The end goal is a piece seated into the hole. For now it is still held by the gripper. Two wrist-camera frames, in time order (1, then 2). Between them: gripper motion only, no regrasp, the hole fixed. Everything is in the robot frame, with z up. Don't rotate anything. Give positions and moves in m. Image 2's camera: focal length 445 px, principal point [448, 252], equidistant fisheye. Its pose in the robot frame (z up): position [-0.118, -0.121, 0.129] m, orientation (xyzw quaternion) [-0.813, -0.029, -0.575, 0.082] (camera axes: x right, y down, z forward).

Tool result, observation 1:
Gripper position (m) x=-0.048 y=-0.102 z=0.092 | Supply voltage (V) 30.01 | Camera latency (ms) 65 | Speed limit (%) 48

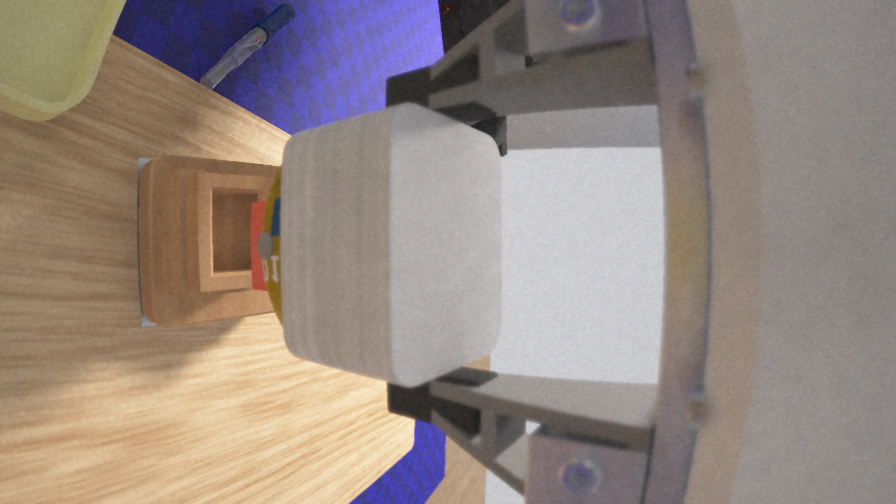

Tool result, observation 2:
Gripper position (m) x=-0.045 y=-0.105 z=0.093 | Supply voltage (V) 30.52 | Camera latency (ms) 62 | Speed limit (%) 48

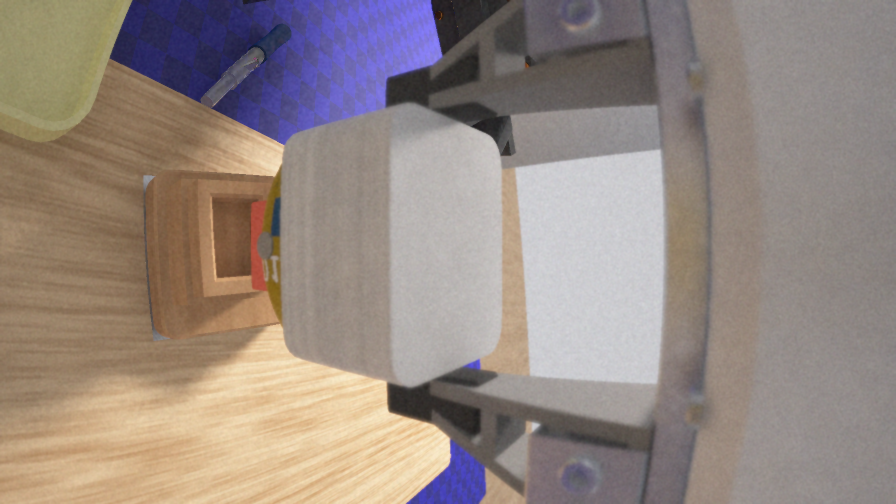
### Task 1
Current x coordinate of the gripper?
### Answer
-0.045

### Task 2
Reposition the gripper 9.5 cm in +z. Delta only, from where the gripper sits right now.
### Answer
x=0.000 y=0.000 z=0.095

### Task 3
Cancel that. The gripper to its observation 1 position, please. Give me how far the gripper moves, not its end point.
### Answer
x=-0.003 y=0.003 z=-0.001
